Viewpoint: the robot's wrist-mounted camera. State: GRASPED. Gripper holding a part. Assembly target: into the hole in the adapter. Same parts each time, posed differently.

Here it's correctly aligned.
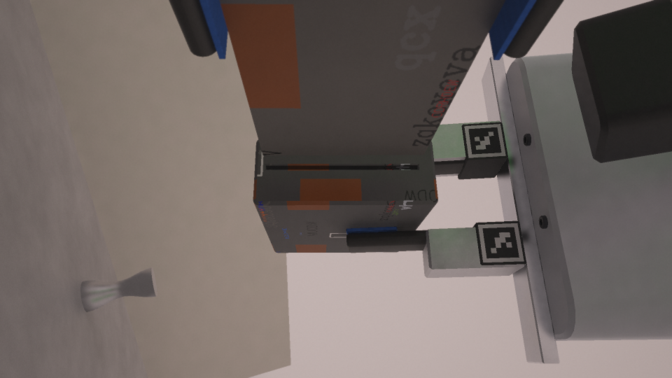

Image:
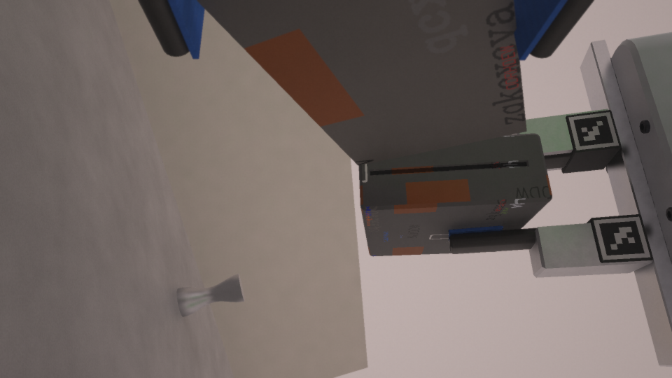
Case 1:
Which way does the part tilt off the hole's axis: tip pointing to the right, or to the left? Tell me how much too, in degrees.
Right, 17°

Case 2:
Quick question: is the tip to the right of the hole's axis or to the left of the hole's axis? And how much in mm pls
Left, 5.1 mm

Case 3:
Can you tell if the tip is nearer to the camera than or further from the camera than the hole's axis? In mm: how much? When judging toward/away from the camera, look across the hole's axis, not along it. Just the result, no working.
Nearer, 1.8 mm

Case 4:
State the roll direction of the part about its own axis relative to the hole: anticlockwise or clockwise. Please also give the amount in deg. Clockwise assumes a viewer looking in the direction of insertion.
0°

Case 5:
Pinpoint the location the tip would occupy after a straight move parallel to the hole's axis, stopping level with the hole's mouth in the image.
(431, 169)

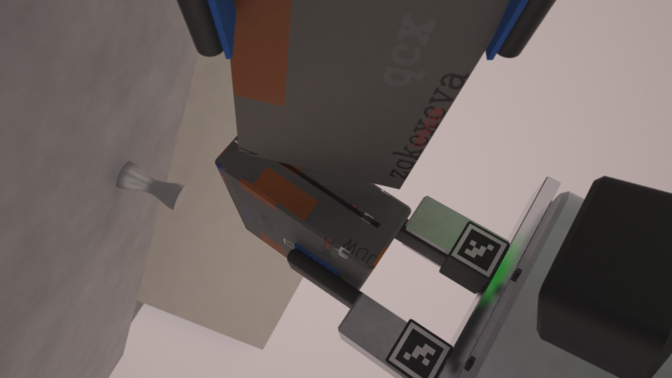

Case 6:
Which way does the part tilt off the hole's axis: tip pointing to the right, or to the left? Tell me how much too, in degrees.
Left, 5°

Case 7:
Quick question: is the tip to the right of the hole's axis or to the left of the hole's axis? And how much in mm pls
Right, 3.1 mm

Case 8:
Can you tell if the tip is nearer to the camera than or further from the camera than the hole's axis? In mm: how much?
Further, 1.5 mm

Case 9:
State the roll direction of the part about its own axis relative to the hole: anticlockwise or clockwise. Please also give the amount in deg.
Anticlockwise, 24°

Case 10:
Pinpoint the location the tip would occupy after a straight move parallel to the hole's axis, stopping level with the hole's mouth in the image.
(319, 176)
